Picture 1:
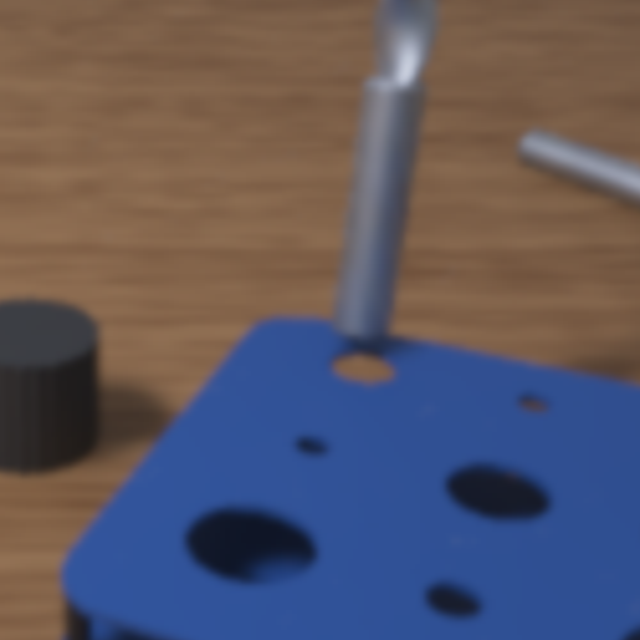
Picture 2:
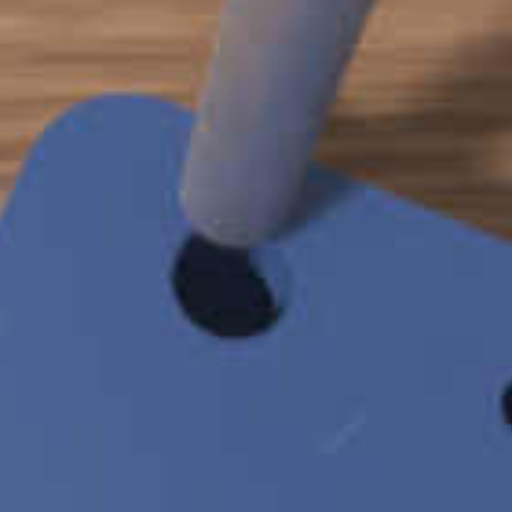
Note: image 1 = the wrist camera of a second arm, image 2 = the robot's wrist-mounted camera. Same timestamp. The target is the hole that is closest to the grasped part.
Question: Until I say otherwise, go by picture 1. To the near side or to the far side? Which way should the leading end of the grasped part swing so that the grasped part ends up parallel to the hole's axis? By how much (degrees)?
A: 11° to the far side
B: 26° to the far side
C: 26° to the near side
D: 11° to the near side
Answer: A
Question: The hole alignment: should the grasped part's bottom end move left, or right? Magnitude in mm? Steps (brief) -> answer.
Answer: Leading end at (359, 333), hole at (364, 365)
Gap along the axis ≈ 3.4 mm
Pushed straight in, it lands at (357, 347)
Its miss has a component of 8.8 px left
Scale that way ≈ 4.63 px/mm
Offset = 8.8 / 4.63 = 1.9 mm
Answer: 1.9 mm right
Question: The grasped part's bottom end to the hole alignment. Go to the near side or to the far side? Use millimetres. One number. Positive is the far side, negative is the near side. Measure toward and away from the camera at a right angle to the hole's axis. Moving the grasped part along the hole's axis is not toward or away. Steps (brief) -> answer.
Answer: Picture 1: leading end at (359, 333), hole at (364, 365)
Picture 2: leading end at (232, 200), hole at (234, 278)
Let g be the gap along the axis, d the offset away from picture 1's camera, and s the offset to the right in picture 1
s ≈ -1.9 mm
In picture 1 it looks 6.9 mm out along the axis: 0.88 g + 0.48 d = 6.9
In picture 2 it looks 7.9 mm out along the axis: 0.24 g + 0.93 d + 0.26 s = 7.9
Solving: g = 3.4 mm, d = 8.1 mm
Answer: -8.1
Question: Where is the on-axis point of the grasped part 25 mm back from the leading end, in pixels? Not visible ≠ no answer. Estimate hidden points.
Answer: (375, 223)
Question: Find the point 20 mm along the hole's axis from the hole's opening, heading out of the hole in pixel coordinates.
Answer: (375, 283)
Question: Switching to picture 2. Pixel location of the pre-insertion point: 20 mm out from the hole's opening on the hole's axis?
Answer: (254, 236)
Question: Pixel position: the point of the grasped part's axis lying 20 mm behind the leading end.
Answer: (260, 117)
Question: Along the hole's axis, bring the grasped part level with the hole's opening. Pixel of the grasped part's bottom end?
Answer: (229, 208)
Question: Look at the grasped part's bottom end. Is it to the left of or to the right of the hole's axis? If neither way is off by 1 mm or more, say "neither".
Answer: neither
